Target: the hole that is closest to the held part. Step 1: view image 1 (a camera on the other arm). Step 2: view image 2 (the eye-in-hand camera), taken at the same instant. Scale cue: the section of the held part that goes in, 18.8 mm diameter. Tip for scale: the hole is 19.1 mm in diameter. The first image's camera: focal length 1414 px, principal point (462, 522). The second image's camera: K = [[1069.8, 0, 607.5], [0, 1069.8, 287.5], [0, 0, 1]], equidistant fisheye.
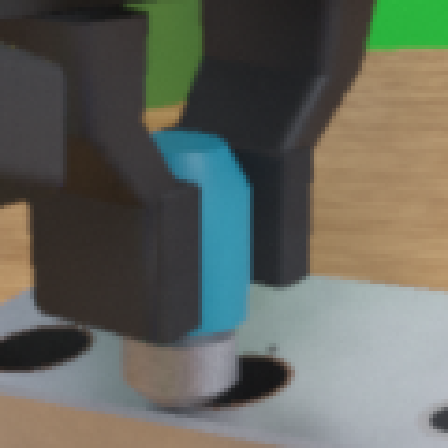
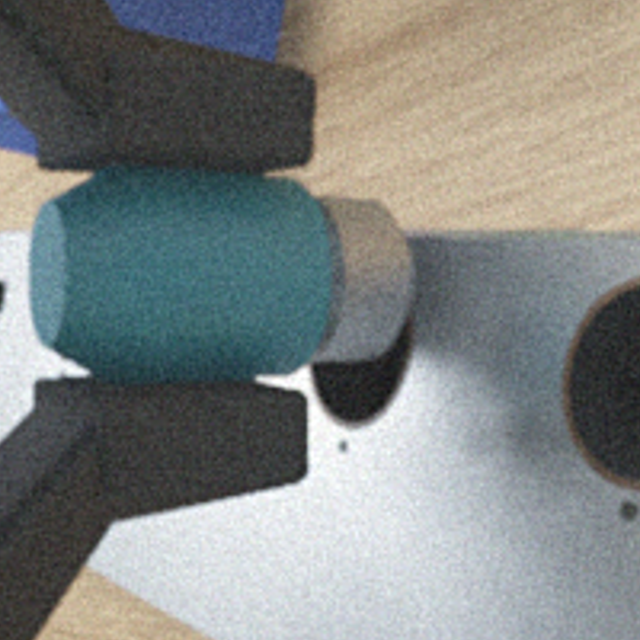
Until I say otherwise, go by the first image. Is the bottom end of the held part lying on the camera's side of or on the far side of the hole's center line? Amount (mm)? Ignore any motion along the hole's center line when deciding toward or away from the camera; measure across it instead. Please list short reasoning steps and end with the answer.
The first image: tip at (179, 391), hole at (233, 380)
The second image: tip at (383, 279), hole at (356, 346)
Let g be the gap along the axis, d the offset away from the first image's camera, and s the offset to the right in the first image
s ≈ -9.1 mm
In the first image it looks -0.2 mm out along the axis: 0.9 g + 0.43 d + 0.01 s = -0.2
In the second image it looks -1.9 mm out along the axis: 0.78 g - 0.41 d + 0.48 s = -1.9
Solving: g = 1.4 mm, d = -3.3 mm
So: 3.3 mm to the camera's side
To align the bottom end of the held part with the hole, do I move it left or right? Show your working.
Tip at (179, 391), hole at (233, 380)
Gap along the axis ≈ 1.4 mm
Pushed straight in, it lands at (181, 398)
Its miss has a component of 54.4 px left
Scale that way ≈ 5.99 px/mm
Offset = 54.4 / 5.99 = 9.1 mm
So: right
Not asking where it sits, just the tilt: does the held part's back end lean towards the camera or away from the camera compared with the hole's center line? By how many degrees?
3° away
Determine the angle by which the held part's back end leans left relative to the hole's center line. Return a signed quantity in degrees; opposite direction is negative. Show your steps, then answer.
Tip at (179, 391)
30 mm back along its center line: (178, 214)
If it were straight, that would be at (143, 219)
The difference has a component of 34.8 px right
At about 6.48 px/mm, that's 34.8 / 6.48 = 5.4 mm
Its back end leans asin(5.4 / 30) = 10° that way, so its tip points left
So: -10
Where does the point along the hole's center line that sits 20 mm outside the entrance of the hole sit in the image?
(212, 270)
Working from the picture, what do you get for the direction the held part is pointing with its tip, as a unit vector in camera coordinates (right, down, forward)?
[-0.08, 0.88, 0.46]
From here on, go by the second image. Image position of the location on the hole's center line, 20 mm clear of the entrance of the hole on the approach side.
(219, 324)
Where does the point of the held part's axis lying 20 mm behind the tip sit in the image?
(232, 276)
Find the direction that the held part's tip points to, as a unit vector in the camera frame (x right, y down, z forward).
[0.70, 0.01, 0.72]
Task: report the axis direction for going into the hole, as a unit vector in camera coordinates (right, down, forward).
[0.60, 0.15, 0.78]
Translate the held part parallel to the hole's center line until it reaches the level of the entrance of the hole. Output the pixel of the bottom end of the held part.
(392, 280)
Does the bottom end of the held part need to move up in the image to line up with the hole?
no
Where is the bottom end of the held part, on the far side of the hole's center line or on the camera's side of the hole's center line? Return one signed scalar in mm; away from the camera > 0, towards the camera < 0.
-4.4
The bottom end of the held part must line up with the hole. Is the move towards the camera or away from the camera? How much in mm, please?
4.4 mm away
